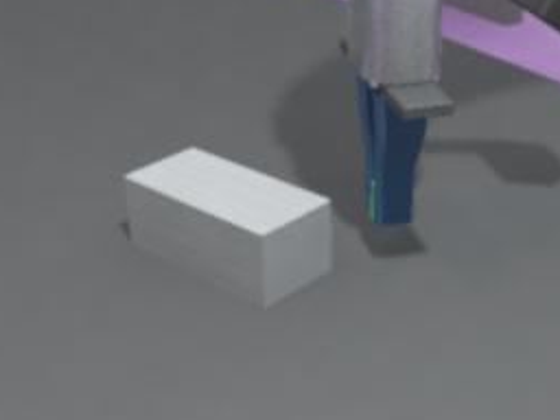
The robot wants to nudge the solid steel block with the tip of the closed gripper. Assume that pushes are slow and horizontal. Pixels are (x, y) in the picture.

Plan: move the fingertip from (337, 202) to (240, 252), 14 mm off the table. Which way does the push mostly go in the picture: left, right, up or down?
left

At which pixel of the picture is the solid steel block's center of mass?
(226, 223)

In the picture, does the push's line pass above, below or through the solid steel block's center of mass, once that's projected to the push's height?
Below it

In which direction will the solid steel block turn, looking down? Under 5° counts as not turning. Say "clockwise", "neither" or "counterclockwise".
clockwise
